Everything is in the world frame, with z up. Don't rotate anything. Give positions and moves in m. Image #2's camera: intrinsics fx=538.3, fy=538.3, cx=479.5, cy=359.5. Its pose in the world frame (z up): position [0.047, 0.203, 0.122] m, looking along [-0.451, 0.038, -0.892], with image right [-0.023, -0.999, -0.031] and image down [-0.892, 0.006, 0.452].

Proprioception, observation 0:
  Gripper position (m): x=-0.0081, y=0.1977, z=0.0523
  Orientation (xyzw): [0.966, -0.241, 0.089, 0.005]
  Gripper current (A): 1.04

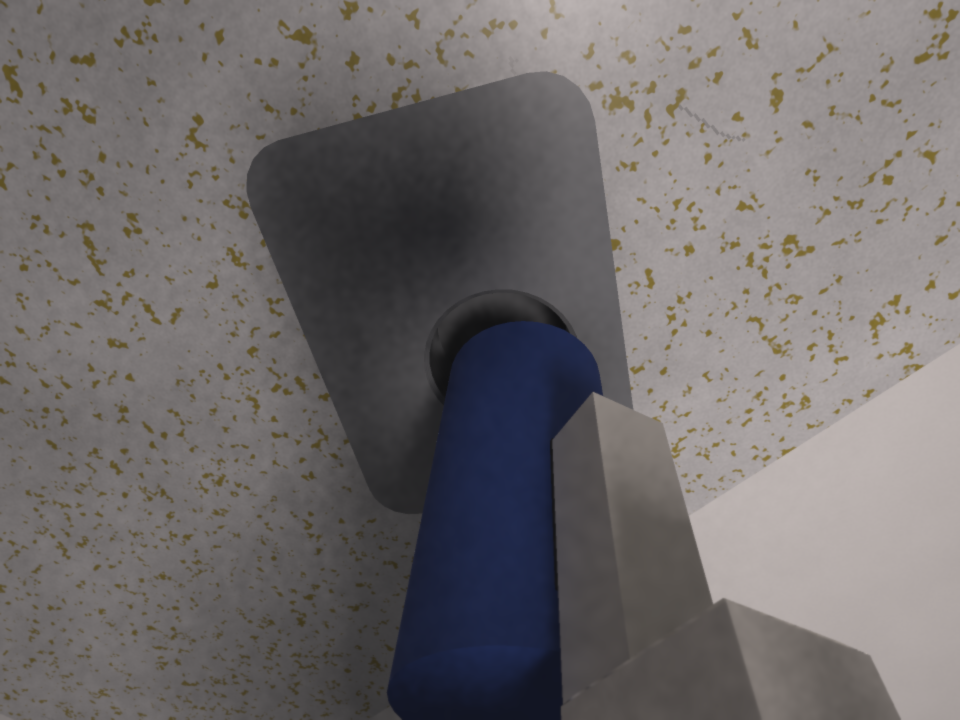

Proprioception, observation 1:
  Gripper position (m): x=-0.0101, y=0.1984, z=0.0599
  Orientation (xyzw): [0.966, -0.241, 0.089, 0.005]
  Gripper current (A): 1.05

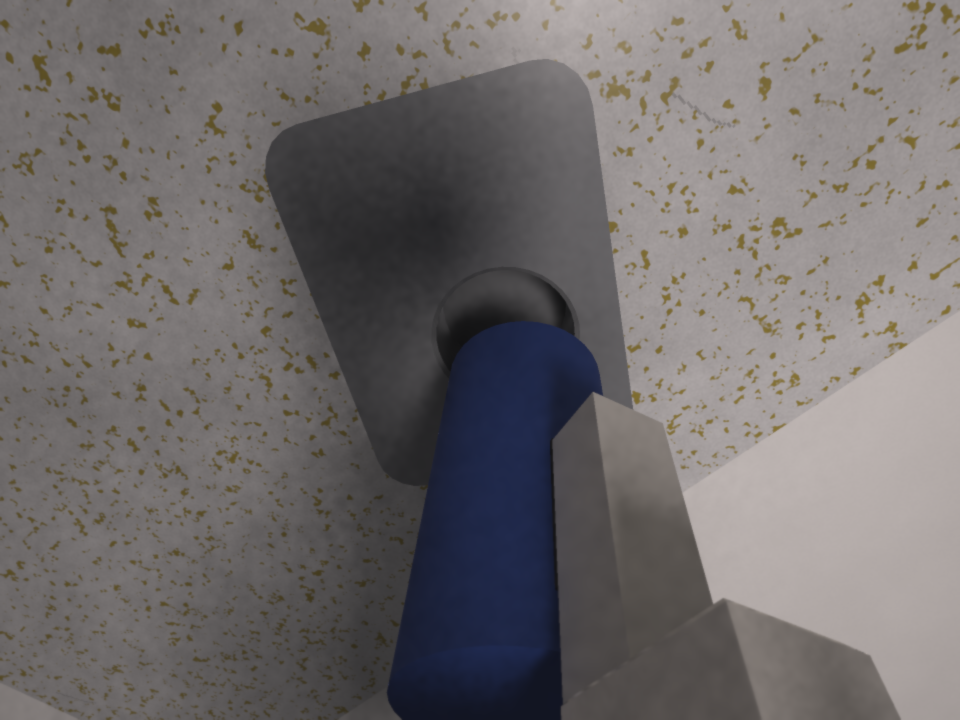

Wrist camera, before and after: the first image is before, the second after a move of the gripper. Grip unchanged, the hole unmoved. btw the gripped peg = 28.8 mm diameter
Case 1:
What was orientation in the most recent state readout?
[0.966, -0.241, 0.089, 0.005]
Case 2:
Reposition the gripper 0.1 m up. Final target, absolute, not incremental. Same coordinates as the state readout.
x=-0.0101, y=0.1984, z=0.1599
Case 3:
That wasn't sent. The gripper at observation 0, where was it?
x=-0.0081, y=0.1977, z=0.0523
